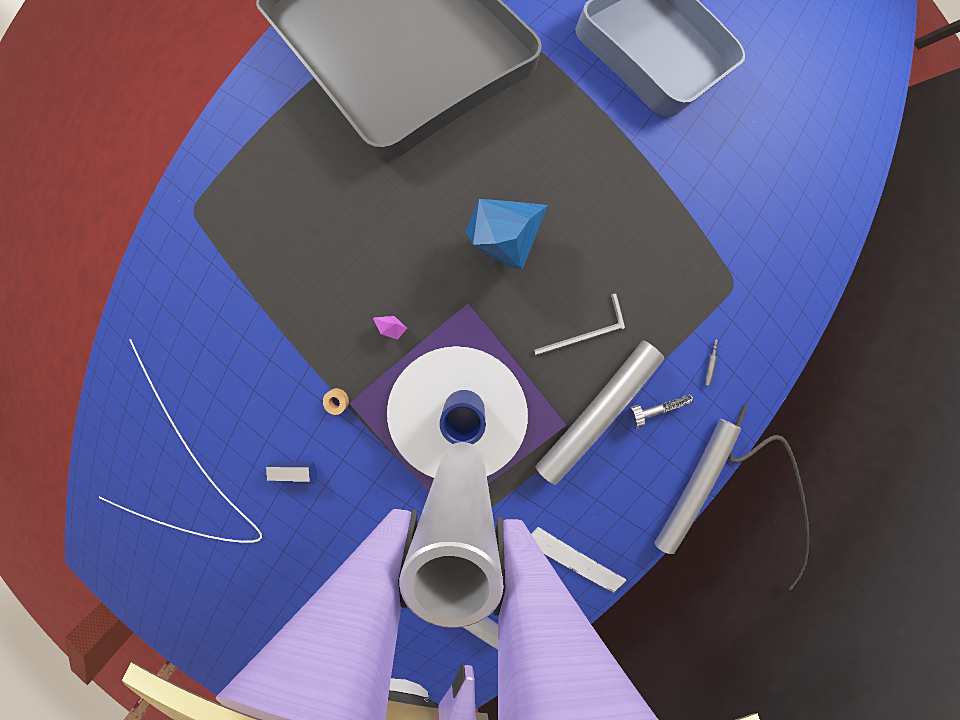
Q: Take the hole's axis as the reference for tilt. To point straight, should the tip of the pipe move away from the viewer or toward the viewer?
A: toward
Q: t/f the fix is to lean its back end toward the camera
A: false
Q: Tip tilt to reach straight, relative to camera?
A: 11.2° toward the camera.
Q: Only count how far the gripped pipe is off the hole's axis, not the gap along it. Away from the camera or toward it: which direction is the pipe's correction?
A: Toward the camera.
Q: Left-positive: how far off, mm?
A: -2.1 mm
